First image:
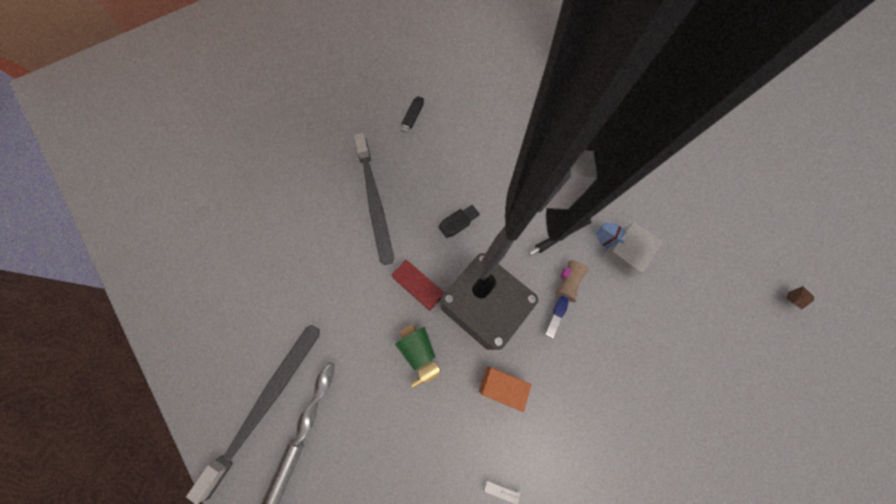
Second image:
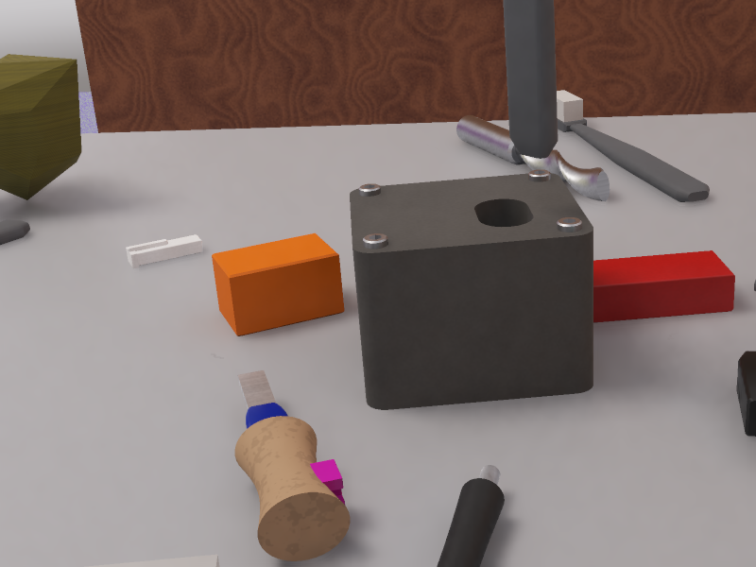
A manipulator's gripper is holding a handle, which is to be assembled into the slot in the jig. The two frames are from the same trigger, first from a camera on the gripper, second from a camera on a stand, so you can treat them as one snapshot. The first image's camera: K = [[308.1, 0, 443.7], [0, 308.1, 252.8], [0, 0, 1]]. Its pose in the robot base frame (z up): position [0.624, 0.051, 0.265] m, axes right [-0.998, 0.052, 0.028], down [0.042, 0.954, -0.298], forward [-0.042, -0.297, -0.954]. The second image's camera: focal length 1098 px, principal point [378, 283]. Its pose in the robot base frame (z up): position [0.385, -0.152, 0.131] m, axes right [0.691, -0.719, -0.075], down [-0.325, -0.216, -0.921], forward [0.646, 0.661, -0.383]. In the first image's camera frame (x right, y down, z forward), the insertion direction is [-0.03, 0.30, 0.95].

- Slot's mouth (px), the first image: [484, 285]
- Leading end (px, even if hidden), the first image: [482, 271]
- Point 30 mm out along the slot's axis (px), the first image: [491, 276]
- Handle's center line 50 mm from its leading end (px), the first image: [498, 248]
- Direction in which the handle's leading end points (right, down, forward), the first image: [-0.06, 0.30, 0.95]
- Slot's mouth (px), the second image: [503, 212]
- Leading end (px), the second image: [534, 154]
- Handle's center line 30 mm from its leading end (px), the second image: [529, 28]
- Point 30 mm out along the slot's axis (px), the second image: [499, 92]
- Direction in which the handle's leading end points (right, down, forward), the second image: [0.10, 0.91, 0.41]
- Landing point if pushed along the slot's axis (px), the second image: [535, 214]
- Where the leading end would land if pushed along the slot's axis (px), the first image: [479, 276]
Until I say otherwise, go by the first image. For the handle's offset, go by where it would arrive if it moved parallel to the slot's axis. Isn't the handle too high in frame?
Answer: Yes
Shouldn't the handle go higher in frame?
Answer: No
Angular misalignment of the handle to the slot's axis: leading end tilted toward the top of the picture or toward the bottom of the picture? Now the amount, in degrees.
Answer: 0°
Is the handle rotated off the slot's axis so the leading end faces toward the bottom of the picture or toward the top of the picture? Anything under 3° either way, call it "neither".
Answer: neither
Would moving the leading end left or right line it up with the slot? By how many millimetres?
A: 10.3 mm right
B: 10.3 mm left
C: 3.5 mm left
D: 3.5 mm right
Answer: D
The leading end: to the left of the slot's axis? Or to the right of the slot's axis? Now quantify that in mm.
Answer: Left, 3.5 mm
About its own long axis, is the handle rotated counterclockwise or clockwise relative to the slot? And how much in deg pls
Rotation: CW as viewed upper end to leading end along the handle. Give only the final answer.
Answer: Counterclockwise, 38°
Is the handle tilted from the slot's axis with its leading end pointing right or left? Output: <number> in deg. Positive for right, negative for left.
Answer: -2
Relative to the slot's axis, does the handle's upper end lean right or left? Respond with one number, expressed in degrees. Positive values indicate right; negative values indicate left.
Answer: 2
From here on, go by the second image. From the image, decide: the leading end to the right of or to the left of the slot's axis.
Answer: Right
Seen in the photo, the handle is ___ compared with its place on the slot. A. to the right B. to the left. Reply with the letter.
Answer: A
